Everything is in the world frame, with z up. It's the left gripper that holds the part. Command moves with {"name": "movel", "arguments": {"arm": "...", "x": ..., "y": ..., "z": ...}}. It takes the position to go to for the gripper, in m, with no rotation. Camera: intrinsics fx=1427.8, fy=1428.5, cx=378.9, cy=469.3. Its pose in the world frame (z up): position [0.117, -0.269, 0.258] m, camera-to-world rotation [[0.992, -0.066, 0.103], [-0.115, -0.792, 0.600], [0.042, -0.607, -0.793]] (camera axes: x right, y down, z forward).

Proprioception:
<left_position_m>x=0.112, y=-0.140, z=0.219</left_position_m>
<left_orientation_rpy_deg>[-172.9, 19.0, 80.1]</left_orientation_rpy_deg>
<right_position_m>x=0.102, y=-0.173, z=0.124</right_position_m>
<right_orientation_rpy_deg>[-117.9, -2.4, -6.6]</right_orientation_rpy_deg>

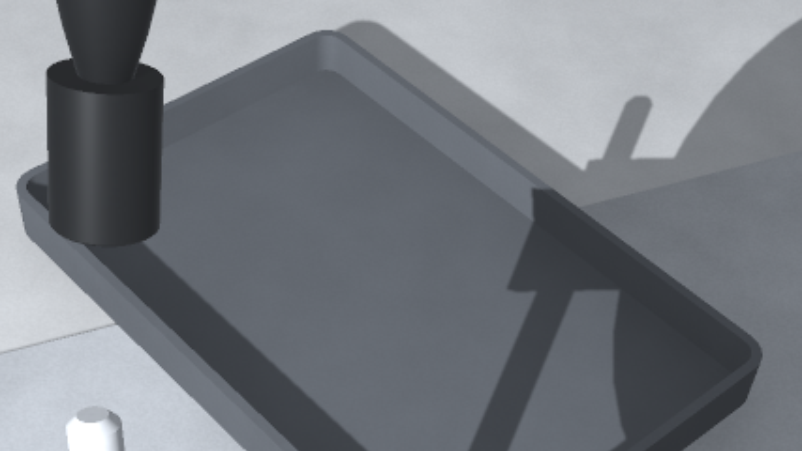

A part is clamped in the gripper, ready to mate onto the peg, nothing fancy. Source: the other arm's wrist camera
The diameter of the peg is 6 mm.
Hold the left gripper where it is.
{"name": "movel", "arguments": {"arm": "left", "x": 0.112, "y": -0.140, "z": 0.219}}
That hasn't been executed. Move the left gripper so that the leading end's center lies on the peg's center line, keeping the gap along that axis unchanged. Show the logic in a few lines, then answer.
Now at x=0.112, y=-0.140, z=0.219
Move by x=-0.004, y=0.001, z=0.000
x: 0.112 - 0.004 = 0.108
y: -0.140 + 0.001 = -0.139
z: 0.219 + 0.000 = 0.219
=> {"name": "movel", "arguments": {"arm": "left", "x": 0.108, "y": -0.139, "z": 0.219}}
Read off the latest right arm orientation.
[-117.9, -2.4, -6.6]
